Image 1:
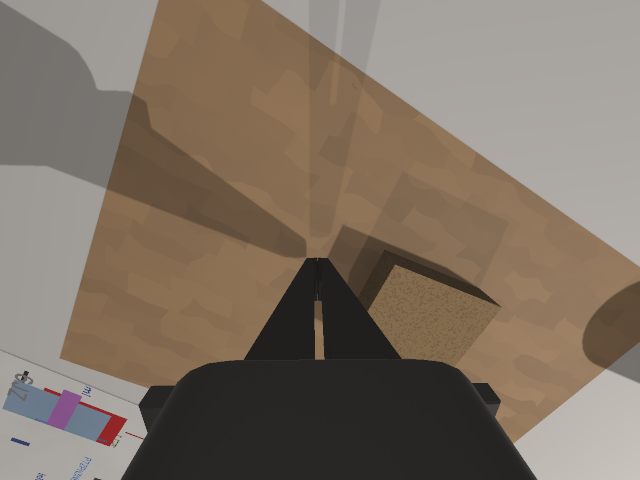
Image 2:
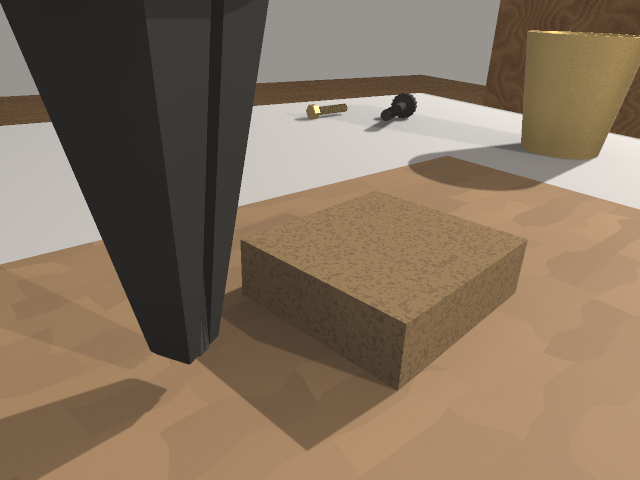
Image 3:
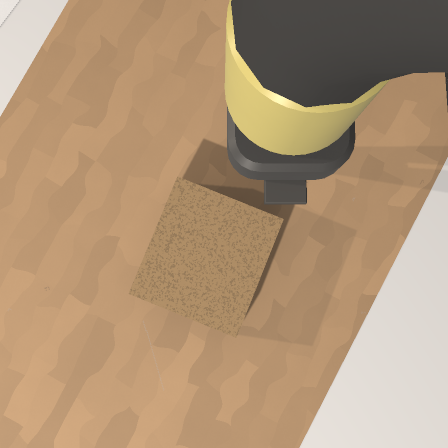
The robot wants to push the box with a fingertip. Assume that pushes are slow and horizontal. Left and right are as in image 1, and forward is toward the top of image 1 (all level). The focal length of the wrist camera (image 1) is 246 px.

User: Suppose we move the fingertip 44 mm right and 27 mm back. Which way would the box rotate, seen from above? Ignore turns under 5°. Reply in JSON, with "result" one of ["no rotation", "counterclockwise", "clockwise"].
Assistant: {"result": "no rotation"}
